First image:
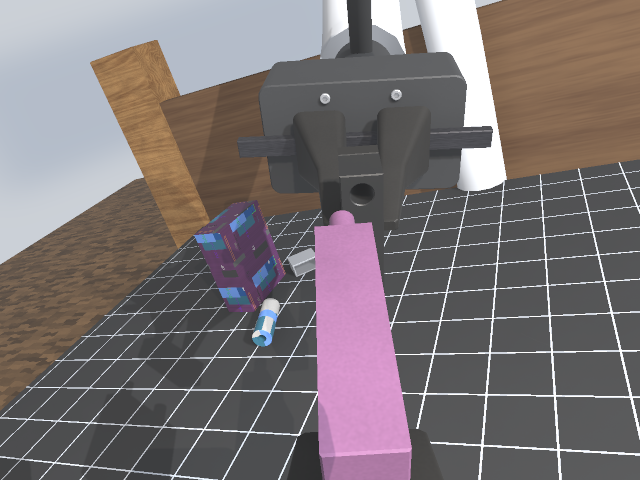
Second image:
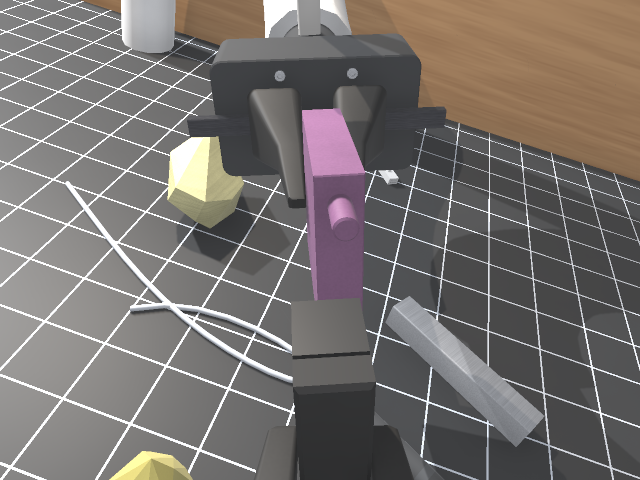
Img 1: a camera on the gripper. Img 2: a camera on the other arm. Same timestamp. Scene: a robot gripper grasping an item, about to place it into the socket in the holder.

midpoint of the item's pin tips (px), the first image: x=345, y=272
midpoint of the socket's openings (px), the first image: x=363, y=243
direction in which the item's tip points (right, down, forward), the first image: [-0.02, -0.59, 0.80]
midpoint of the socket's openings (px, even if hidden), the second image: x=327, y=385
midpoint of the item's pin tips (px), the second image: x=346, y=292
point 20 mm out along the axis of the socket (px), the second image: x=321, y=327
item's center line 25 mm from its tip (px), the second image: x=336, y=245
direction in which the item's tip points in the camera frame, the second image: [0.08, 0.51, -0.86]
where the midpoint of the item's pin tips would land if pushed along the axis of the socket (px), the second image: x=357, y=362
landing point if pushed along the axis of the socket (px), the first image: x=342, y=227

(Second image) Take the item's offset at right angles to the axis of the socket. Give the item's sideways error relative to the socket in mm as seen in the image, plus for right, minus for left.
+7.8 mm

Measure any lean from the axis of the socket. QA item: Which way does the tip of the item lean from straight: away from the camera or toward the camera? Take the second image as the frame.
The tip leans 2° toward the camera.

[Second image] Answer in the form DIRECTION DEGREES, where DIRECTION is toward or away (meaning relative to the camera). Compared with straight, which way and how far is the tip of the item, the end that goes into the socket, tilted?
toward 2

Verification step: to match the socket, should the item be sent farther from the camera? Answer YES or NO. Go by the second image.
YES

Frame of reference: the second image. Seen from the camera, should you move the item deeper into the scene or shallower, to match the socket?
Deeper

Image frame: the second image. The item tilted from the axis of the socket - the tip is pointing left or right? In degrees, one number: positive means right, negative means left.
+1

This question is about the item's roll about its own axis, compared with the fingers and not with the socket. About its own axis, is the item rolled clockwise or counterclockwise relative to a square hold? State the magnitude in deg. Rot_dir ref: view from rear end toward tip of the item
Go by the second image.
0 degrees

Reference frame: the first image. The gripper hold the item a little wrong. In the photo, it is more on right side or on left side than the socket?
Left side

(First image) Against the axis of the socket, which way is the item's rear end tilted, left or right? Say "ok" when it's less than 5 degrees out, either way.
ok

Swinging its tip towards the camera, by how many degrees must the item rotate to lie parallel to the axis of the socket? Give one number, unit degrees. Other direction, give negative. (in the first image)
-2

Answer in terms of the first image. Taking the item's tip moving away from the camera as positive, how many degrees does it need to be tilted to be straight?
2°
